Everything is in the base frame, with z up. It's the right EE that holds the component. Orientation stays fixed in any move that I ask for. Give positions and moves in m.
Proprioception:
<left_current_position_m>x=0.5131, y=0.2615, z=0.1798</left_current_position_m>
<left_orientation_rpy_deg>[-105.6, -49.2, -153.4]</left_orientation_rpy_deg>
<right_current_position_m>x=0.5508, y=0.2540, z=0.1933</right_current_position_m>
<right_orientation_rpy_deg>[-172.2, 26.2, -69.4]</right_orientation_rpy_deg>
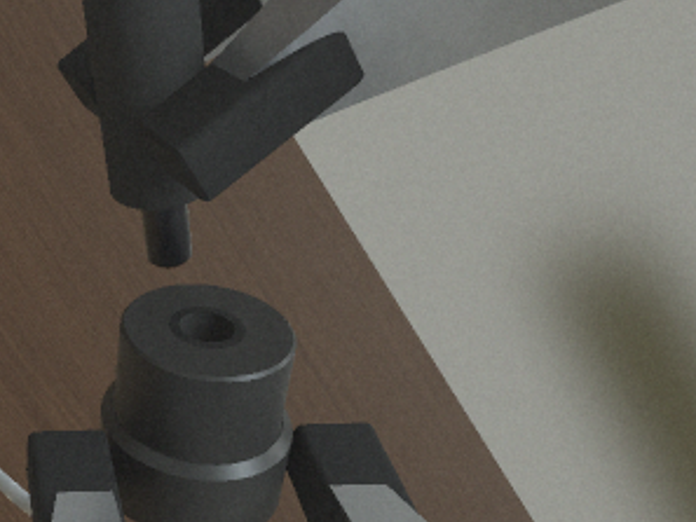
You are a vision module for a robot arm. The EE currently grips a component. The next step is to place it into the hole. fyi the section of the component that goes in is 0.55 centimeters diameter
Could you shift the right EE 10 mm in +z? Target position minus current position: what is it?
x=0.0000, y=0.0000, z=0.0100
